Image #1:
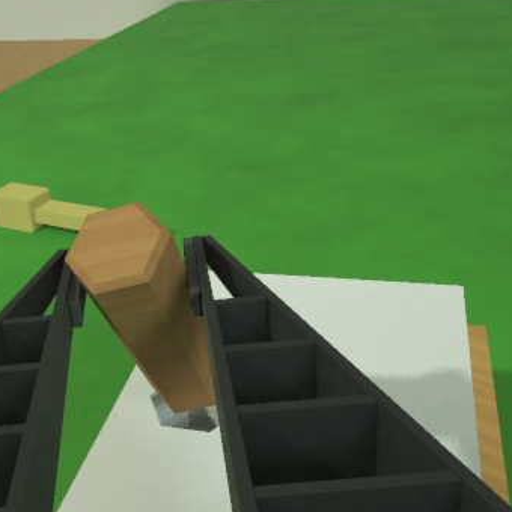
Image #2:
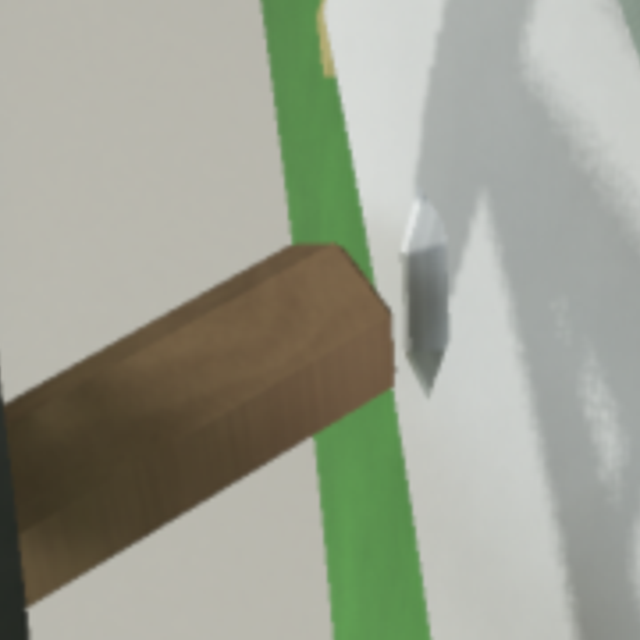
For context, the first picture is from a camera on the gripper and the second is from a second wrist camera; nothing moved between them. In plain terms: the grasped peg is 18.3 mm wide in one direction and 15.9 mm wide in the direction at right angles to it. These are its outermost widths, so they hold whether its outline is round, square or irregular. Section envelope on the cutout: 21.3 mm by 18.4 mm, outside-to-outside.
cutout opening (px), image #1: (196, 401)
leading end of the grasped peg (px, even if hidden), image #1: (191, 377)
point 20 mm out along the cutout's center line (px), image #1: (189, 327)
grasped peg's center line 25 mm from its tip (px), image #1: (163, 329)
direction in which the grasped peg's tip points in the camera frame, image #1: [0.27, 0.54, 0.80]
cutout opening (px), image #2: (423, 292)
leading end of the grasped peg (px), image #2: (350, 309)
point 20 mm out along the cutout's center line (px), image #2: (232, 294)
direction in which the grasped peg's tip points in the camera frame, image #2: [0.84, -0.49, 0.24]
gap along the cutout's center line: 8.0 mm
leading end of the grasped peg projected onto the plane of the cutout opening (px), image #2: (426, 308)
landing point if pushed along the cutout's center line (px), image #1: (193, 406)

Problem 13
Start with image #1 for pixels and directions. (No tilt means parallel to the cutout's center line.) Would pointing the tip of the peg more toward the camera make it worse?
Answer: No

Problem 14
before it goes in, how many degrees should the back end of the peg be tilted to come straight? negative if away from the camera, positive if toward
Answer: -30.2°

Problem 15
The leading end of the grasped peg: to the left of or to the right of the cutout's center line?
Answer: left

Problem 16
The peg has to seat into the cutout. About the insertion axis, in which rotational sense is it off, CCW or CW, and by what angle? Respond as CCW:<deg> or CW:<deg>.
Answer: CCW:18.7

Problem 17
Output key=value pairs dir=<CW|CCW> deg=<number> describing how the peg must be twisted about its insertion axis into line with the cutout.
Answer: dir=CW deg=18.7

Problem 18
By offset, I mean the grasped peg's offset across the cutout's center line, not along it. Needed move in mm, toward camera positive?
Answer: -1.9 mm

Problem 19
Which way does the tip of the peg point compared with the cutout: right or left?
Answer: Right

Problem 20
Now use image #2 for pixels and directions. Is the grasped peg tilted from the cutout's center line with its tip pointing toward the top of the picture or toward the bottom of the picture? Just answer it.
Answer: up

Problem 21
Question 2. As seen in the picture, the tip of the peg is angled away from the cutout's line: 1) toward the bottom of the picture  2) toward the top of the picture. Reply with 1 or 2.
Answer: 2
